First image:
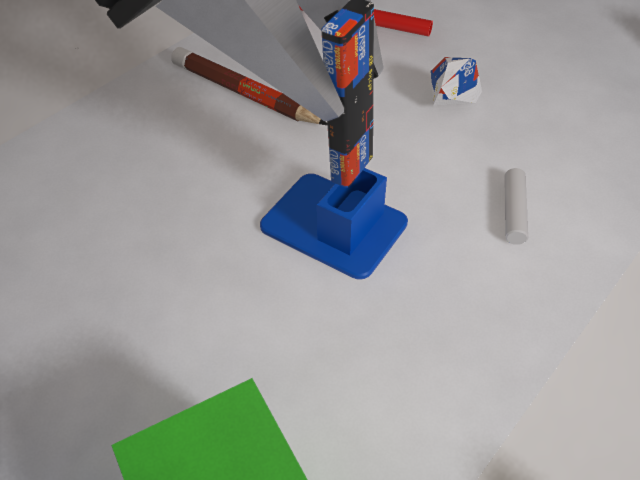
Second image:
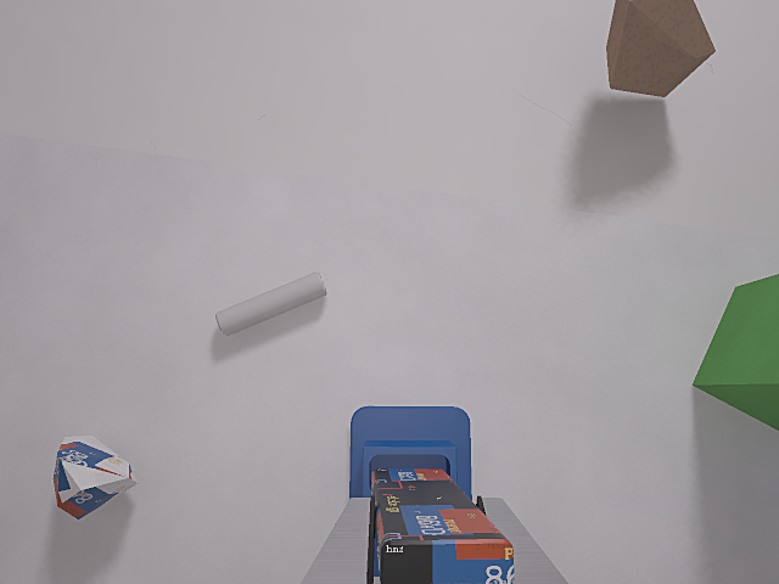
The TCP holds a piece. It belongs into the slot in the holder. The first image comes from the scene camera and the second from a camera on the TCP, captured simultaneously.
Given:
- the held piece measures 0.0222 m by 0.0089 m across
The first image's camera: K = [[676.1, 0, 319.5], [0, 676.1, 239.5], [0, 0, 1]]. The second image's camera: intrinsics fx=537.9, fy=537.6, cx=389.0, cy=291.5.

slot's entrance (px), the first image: (352,190)
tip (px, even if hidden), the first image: (352,168)
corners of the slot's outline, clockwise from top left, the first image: (355,167), (380,177), (349,214), (323,202)
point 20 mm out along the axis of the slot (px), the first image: (353,155)
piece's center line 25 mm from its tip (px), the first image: (351,123)
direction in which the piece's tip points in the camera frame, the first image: [0.06, 0.62, 0.78]
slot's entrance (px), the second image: (409,474)
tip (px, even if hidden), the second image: (408,484)
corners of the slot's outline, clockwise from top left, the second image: (369,454), (450,454), (450,495), (368,495)
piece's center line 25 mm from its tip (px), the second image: (417,503)
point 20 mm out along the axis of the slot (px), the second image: (412,485)
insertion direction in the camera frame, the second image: [0.00, 0.18, 0.98]
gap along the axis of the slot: 11.5 mm
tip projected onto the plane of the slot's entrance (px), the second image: (407,477)
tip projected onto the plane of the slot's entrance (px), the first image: (351,188)

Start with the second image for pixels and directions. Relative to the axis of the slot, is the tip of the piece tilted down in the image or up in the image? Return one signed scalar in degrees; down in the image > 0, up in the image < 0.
-1

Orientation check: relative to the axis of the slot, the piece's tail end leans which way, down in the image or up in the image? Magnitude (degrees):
1° down

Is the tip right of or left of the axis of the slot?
left

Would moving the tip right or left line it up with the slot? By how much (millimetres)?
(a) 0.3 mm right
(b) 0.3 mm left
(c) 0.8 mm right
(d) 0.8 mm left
c

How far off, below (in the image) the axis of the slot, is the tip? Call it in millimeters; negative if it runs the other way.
0.9

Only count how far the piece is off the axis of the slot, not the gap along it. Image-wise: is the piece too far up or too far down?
Too far down
